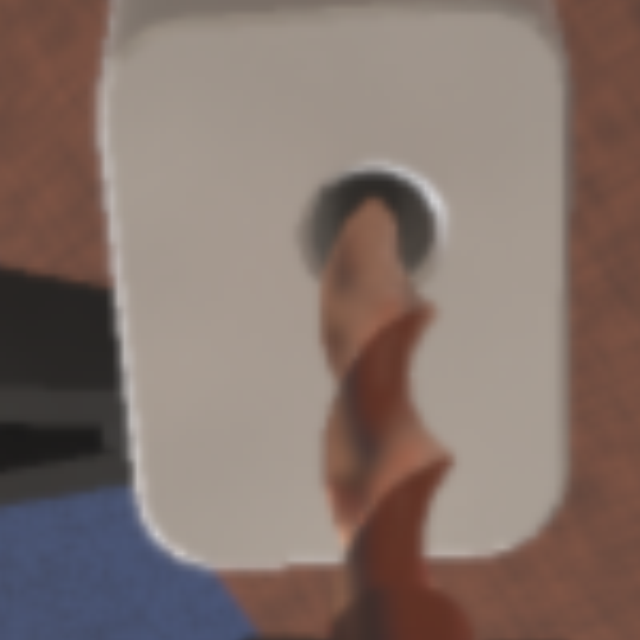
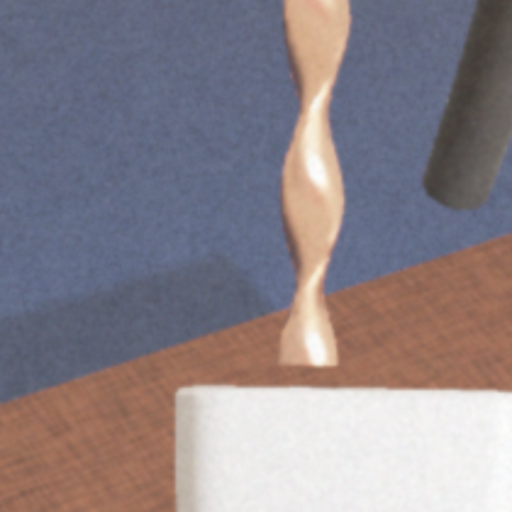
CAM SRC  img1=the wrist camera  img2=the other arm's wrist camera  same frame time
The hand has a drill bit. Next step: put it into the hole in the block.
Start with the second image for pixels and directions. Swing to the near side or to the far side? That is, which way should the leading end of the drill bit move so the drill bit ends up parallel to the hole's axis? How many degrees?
0.0 degrees
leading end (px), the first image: (374, 253)
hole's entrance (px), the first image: (373, 234)
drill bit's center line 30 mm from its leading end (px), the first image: (393, 529)
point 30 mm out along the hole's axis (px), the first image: (391, 502)
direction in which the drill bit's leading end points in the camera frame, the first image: [0.03, -0.60, 0.80]
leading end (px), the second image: (307, 364)
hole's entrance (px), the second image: (306, 389)
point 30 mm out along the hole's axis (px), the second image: (314, 66)
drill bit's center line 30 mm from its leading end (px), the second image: (315, 37)
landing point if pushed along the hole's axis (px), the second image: (306, 389)
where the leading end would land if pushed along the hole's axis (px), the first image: (373, 234)
